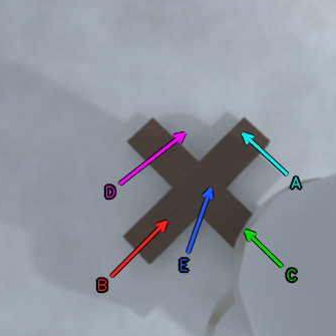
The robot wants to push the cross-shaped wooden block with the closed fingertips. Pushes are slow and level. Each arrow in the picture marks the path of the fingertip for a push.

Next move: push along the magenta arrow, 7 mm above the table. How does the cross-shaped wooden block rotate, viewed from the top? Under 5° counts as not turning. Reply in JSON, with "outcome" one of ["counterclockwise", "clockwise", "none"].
{"outcome": "clockwise"}
